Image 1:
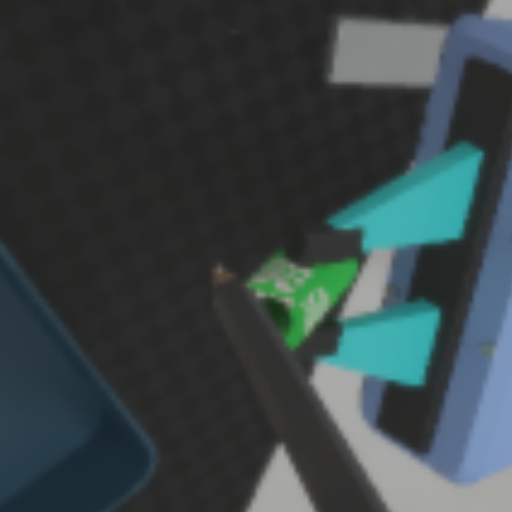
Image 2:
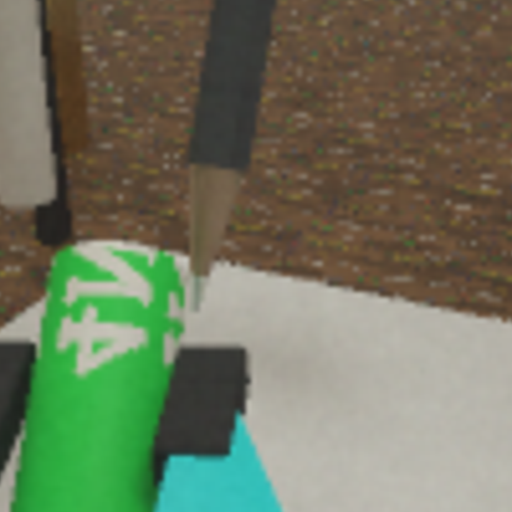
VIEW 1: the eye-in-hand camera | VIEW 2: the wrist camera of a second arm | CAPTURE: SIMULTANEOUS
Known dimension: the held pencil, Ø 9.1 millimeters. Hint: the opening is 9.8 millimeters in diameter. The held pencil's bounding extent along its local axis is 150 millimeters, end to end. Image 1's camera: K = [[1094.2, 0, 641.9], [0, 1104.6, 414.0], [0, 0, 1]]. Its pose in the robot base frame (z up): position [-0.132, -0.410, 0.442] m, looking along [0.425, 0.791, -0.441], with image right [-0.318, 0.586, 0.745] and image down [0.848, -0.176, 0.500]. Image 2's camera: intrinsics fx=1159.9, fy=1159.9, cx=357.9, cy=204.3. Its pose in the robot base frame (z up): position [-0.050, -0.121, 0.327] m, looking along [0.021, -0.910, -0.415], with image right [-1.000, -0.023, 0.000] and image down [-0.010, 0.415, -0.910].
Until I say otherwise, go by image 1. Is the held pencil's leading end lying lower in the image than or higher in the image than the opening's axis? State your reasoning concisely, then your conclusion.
Leading end at (217, 268), opening at (268, 317)
Gap along the axis ≈ 0.4 mm
Pushed straight in, it lands at (218, 268)
Its miss has a component of 49.8 px toward the top of the picture
Scale that way ≈ 4.24 px/mm
Offset = 49.8 / 4.24 = 11.7 mm
Answer: Higher
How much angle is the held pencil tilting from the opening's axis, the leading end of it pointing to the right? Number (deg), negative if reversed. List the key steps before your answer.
Leading end at (217, 268)
50 mm back along its center line: (260, 346)
If it were straight, that would be at (113, 355)
The difference has a component of 131.7 px to the right
At about 5.25 px/mm, that's 131.7 / 5.25 = 25.1 mm
Its back end leans asin(25.1 / 50) = 30° that way, so its leading end points to the left
Answer: -30
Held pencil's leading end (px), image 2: (194, 311)
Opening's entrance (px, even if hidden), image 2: (120, 272)
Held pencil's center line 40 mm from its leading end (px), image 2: (238, 34)
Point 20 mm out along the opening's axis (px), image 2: (137, 145)
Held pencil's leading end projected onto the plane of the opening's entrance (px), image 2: (194, 313)
